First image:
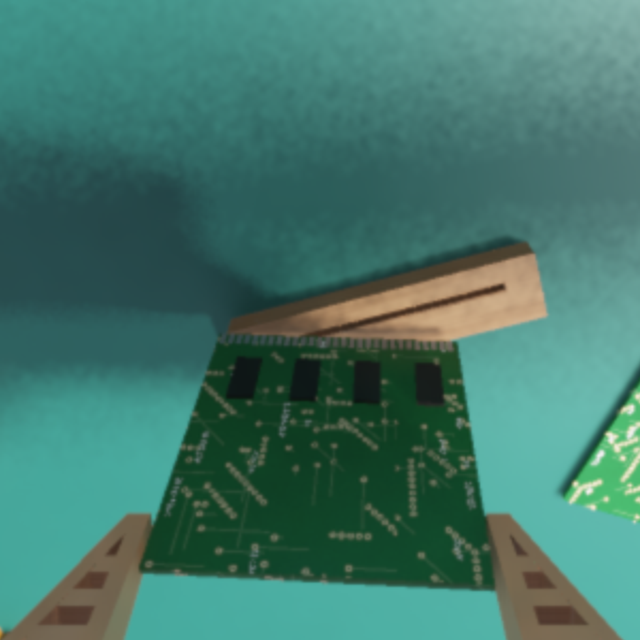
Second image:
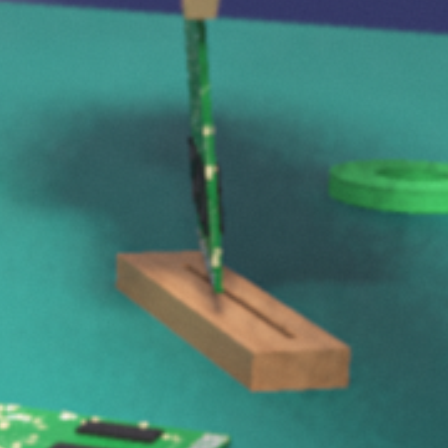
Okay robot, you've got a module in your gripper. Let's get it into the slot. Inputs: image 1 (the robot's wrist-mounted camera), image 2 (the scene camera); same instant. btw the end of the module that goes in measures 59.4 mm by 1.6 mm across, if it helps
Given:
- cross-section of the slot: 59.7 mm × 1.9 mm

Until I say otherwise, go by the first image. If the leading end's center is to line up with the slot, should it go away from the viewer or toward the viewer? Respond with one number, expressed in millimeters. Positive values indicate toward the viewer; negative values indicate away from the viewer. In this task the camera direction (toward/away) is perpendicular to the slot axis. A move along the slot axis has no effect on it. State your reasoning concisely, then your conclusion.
The first image: leading end at (337, 339), slot at (387, 317)
The second image: leading end at (210, 266), slot at (236, 298)
Let g be the gap along the axis, d the offset away from the first image's camera, and s the offset to the right in the first image
s ≈ -12.9 mm
In the first image it looks 3.9 mm out along the axis: 0.51 g + 0.86 d + 0.07 s = 3.9
In the second image it looks 6.0 mm out along the axis: 0.97 g - 0.03 d - 0.23 s = 6.0
Solving: g = 3.2 mm, d = 3.7 mm
Answer: +3.7

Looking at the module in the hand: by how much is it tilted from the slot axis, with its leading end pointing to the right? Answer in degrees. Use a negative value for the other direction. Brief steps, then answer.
Leading end at (337, 339)
50 mm back along its center line: (321, 509)
If it were straight, that would be at (336, 488)
The difference has a component of 16.8 px to the left
At about 5.48 px/mm, that's 16.8 / 5.48 = 3.1 mm
Its rear end leans asin(3.1 / 50) = 4° that way, so its leading end points to the right
Answer: +4

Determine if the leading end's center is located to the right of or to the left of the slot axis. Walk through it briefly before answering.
Leading end at (337, 339), slot at (387, 317)
Gap along the axis ≈ 3.3 mm
Pushed straight in, it lands at (337, 332)
Its miss has a component of 51.0 px to the left
Scale that way ≈ 3.95 px/mm
Offset = 51.0 / 3.95 = 12.9 mm
Answer: left

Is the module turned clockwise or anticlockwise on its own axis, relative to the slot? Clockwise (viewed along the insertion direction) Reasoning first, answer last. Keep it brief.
Across its leading end, its midline runs from (223, 335) to (453, 342)
Matched to the slot, that would run from (231, 360) to (451, 316)
So it's rolled about 17° clockwise
Answer: clockwise

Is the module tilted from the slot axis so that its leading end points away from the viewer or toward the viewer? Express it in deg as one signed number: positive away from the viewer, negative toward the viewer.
-6
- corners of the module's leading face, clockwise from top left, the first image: (223, 333), (453, 340), (453, 345), (223, 338)
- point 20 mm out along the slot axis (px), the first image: (393, 362)
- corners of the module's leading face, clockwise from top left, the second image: (199, 243), (206, 242), (223, 292), (214, 293)
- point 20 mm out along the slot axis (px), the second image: (241, 195)
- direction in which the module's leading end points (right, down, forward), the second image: [0.08, 0.98, 0.17]
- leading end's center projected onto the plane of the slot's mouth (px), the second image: (209, 282)

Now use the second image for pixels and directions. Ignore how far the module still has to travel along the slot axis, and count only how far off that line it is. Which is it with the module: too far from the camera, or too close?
Too far from the camera, 12.3 mm.

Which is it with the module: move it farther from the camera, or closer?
Move it closer to the camera, 12.3 mm.
